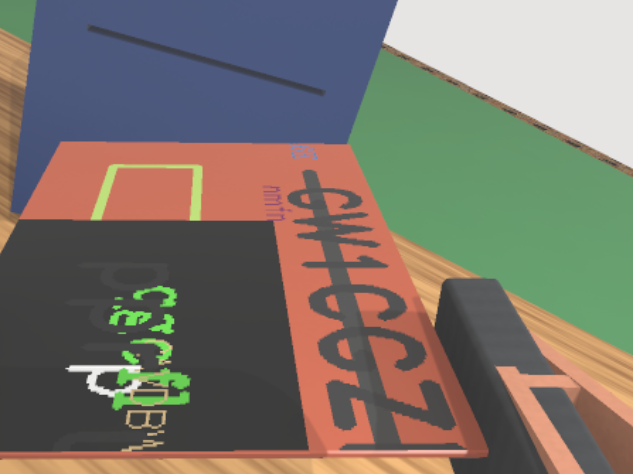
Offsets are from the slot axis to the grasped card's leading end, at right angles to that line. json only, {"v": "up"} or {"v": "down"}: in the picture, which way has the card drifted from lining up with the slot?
{"v": "down"}

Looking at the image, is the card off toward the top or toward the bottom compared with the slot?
It's off toward the bottom of the image.

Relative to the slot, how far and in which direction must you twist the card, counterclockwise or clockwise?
Twist it 14° clockwise.

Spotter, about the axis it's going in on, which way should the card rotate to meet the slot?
Clockwise

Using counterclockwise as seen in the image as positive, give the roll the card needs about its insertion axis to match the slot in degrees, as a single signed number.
-14
